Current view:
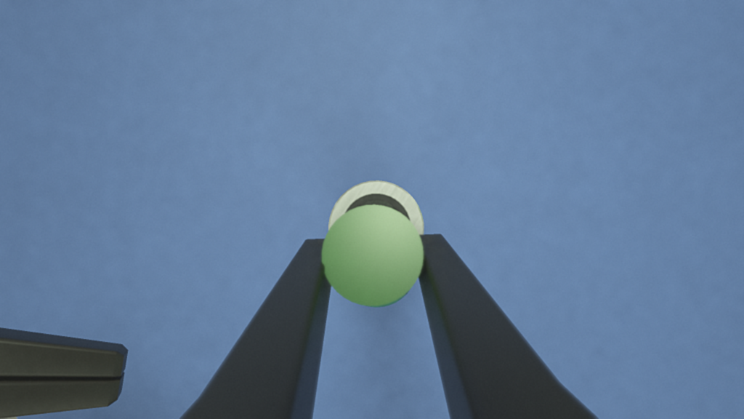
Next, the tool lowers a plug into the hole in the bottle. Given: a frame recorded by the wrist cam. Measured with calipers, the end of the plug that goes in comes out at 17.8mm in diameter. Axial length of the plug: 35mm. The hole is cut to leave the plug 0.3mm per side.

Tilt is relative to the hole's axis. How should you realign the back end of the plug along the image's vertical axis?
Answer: Tilt it down

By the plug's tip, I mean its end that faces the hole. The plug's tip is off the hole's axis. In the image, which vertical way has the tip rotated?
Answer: Down

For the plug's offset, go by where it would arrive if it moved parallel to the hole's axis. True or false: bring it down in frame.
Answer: False

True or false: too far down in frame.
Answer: True

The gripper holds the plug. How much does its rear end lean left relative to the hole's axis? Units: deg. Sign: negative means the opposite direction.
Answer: 3
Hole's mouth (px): (376, 228)
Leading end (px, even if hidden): (380, 275)
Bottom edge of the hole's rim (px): (376, 263)
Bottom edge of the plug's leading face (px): (379, 302)
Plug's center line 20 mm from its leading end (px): (376, 264)
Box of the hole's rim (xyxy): [341, 193, 410, 263]
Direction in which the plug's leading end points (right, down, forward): [0.06, 0.25, 0.97]
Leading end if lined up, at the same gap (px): (376, 228)
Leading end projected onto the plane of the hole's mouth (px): (380, 274)
